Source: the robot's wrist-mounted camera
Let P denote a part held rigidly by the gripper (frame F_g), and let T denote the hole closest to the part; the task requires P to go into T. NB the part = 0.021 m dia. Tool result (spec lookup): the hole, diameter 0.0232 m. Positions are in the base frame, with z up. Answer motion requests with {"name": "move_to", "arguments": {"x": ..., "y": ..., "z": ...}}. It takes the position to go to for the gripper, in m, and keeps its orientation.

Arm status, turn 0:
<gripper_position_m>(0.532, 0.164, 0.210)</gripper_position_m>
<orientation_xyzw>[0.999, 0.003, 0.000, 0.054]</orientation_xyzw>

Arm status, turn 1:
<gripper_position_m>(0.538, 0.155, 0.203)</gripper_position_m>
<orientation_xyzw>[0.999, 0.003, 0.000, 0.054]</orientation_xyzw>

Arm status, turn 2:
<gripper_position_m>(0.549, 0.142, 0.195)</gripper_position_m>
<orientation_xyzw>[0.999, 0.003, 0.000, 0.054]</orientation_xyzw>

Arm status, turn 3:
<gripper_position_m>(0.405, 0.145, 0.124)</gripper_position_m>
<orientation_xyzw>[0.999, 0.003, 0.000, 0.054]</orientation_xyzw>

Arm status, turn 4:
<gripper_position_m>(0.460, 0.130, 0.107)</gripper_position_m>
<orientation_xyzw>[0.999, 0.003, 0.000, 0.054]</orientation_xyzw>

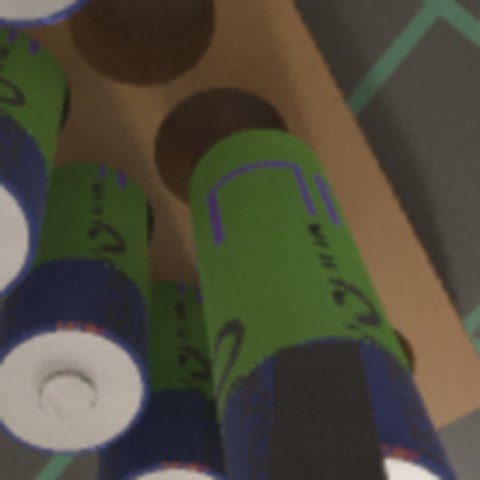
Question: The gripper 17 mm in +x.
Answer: {"name": "move_to", "arguments": {"x": 0.477, "y": 0.130, "z": 0.107}}
